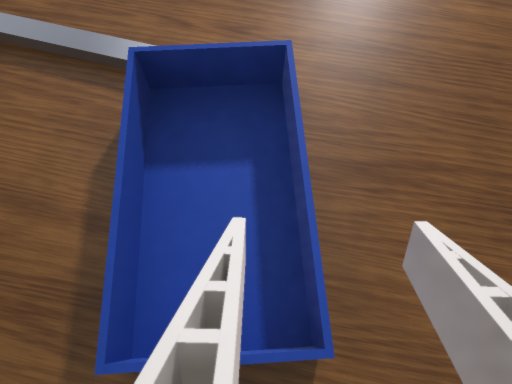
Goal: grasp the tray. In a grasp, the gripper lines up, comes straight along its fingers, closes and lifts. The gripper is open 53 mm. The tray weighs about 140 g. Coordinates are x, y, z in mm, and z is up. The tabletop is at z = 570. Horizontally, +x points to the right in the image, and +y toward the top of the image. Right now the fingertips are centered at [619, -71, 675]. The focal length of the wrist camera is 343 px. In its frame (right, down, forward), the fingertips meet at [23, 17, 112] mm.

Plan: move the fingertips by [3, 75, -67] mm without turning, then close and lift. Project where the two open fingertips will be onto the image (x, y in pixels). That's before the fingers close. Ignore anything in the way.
[253, 144] and [343, 146]

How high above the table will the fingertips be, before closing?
38 mm

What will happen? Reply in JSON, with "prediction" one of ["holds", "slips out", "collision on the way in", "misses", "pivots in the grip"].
{"prediction": "holds"}
